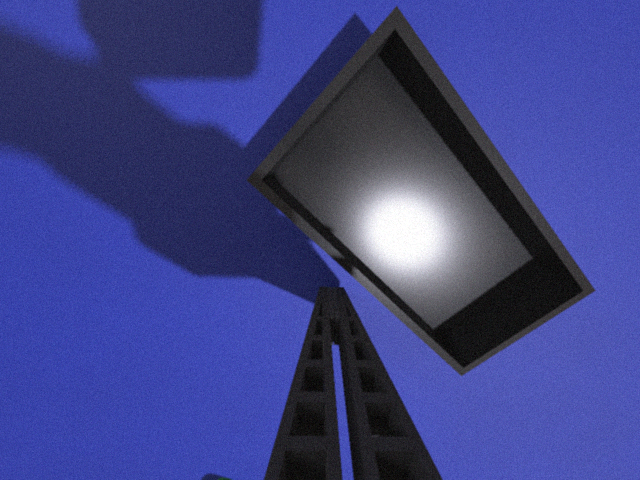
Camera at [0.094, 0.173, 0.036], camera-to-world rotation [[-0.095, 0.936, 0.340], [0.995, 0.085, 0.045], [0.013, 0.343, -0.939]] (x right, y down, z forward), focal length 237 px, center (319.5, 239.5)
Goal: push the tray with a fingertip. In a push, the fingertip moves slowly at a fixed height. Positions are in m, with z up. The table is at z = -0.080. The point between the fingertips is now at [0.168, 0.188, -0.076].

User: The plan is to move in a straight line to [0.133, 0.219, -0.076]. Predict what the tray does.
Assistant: It slides along with almost no turn.

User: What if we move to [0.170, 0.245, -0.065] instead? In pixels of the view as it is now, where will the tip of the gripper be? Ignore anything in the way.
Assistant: [438, 321]
